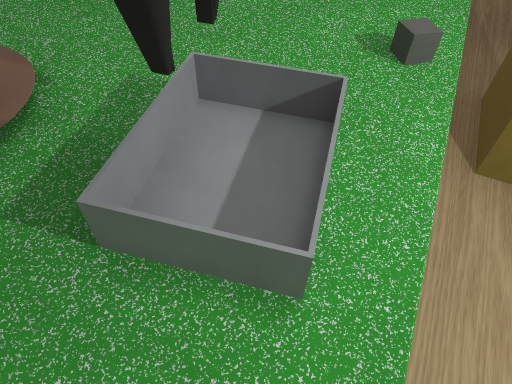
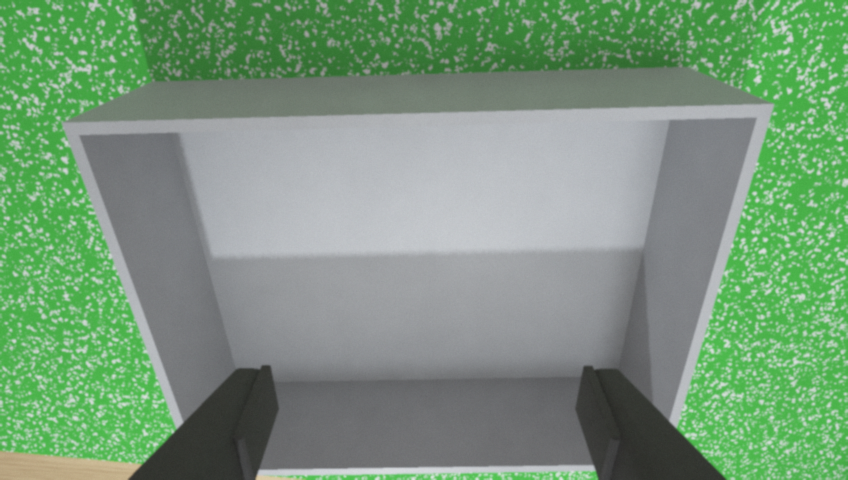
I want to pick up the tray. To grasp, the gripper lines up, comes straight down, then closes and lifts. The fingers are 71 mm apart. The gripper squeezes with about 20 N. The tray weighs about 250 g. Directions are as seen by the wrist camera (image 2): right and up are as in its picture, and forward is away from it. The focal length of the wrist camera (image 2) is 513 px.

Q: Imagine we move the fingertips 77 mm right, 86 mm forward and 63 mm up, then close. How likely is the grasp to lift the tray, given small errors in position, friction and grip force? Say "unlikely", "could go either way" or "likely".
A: likely

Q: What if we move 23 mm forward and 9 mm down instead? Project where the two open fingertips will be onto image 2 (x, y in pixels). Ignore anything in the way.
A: (299, 396) and (553, 396)

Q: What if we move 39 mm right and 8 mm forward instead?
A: (439, 377) and (723, 377)

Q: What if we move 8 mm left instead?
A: (243, 386) and (545, 386)
